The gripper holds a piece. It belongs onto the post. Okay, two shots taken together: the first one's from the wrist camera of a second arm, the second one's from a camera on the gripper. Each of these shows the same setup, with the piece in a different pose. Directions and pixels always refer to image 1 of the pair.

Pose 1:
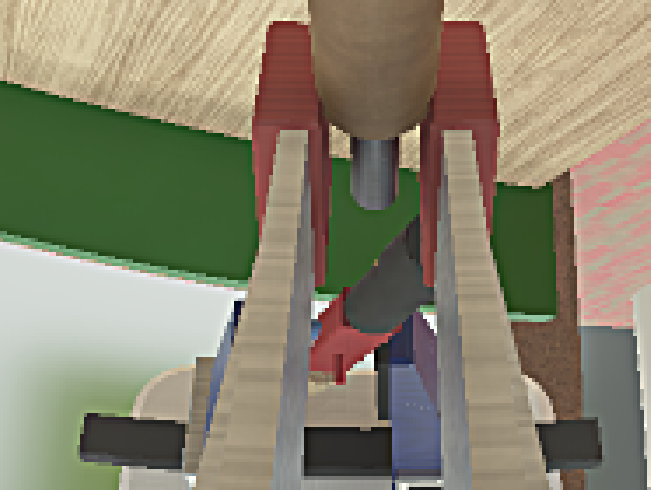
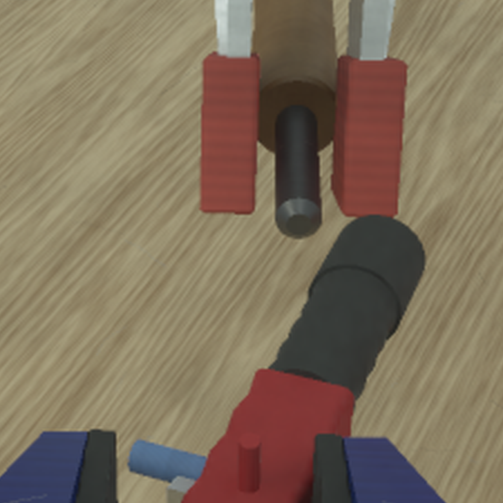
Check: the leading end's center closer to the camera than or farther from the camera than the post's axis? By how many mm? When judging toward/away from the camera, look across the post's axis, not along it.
2 mm closer

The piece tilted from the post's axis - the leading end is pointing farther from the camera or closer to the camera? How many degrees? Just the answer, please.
3° farther

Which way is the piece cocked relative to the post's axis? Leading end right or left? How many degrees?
18° right

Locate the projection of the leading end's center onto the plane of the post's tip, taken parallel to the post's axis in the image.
(447, 213)

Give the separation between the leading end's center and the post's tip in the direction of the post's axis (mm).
11

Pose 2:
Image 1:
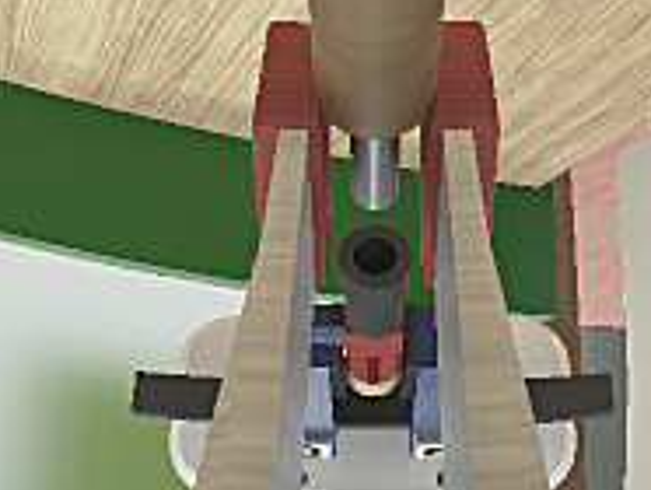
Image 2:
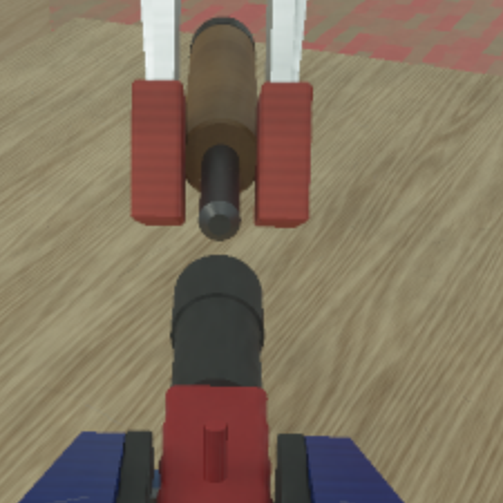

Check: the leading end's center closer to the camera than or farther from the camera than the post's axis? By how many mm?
0 mm

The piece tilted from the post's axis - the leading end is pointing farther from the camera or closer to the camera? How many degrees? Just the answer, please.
0°

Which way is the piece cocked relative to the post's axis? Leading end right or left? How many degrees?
0°

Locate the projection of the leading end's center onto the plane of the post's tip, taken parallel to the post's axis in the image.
(375, 194)

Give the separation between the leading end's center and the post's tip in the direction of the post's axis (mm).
23
